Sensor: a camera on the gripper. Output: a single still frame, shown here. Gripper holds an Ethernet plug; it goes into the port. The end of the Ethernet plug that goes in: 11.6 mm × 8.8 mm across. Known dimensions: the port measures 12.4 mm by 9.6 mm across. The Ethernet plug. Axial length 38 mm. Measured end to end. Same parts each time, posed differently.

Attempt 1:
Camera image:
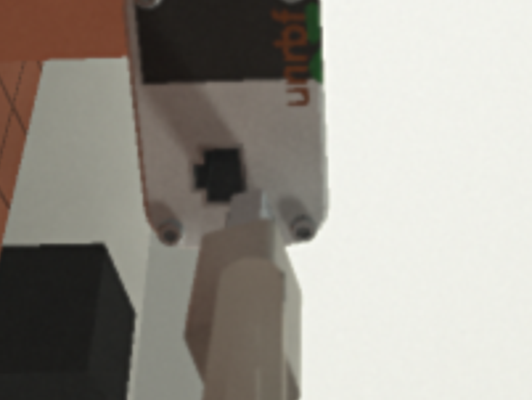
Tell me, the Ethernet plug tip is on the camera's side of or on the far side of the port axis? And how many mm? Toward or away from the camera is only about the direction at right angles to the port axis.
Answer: 6 mm to the far side
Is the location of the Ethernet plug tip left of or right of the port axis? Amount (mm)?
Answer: 8 mm right
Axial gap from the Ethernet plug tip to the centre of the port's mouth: 3 mm

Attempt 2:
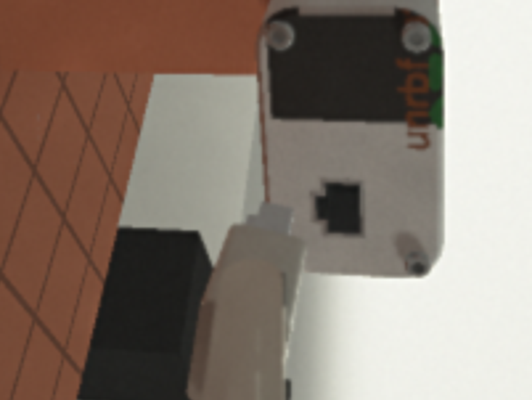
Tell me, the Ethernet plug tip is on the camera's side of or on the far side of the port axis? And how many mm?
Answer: 1 mm to the camera's side
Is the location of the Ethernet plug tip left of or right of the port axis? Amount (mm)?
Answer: 13 mm left
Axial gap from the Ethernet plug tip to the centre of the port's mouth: 13 mm

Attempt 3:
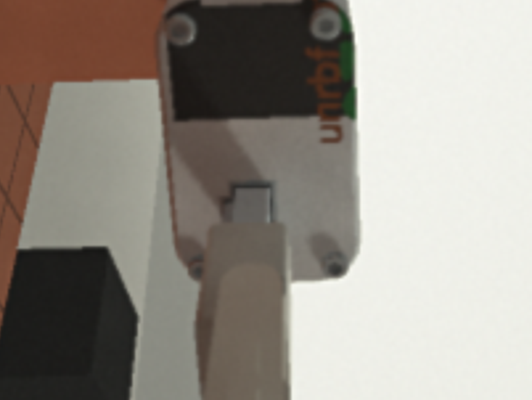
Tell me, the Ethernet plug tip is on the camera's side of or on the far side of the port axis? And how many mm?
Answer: 0 mm
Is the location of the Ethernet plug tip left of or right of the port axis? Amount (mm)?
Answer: 0 mm
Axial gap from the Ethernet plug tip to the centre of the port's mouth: 0 mm

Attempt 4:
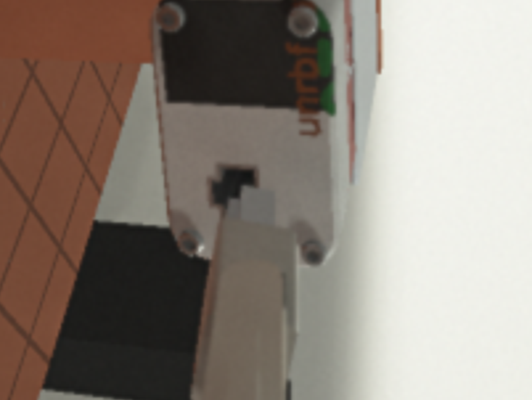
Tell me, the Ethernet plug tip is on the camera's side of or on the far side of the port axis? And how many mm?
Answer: 4 mm to the camera's side
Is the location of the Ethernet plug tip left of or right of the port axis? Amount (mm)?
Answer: 4 mm right
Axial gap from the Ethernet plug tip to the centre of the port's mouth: 9 mm

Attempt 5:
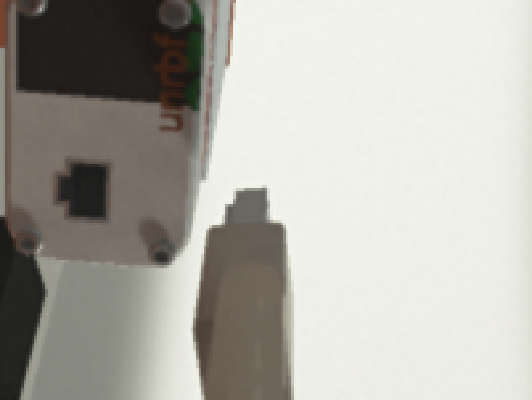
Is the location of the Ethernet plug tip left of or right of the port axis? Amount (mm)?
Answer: 33 mm right
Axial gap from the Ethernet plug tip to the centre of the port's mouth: 0 mm

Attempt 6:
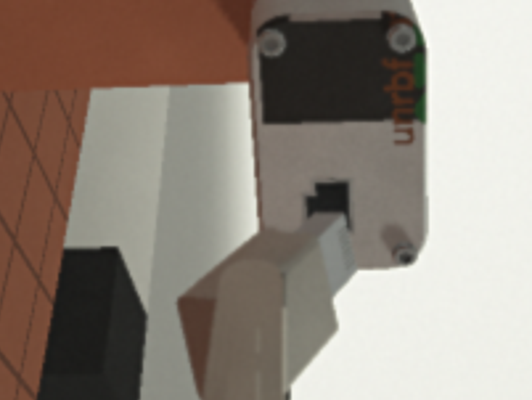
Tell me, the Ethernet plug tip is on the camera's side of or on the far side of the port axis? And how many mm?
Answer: 7 mm to the camera's side
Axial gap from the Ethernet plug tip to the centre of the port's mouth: 21 mm

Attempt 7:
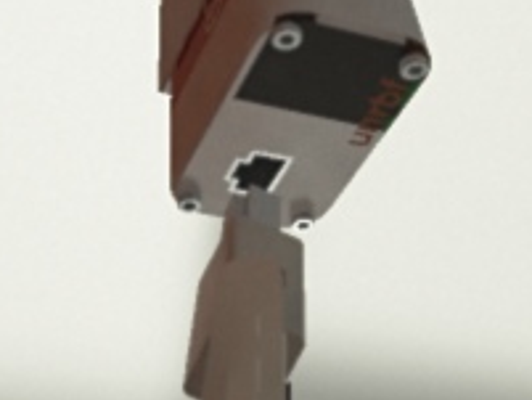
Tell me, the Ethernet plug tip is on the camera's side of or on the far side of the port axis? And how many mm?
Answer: 4 mm to the camera's side
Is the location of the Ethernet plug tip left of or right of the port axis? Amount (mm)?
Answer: 2 mm left
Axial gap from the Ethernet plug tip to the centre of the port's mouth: 12 mm

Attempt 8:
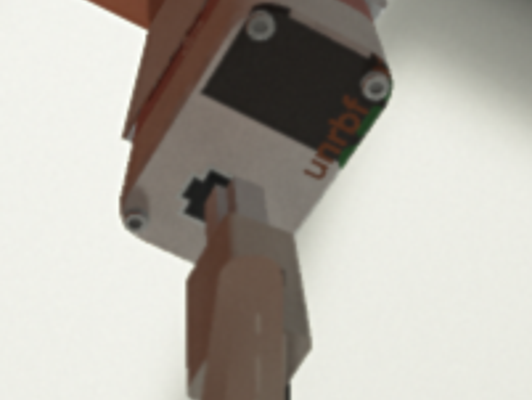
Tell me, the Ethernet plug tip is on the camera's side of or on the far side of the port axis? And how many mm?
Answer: 7 mm to the camera's side
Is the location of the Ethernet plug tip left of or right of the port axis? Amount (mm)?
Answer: 5 mm right
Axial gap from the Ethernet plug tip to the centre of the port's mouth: 11 mm
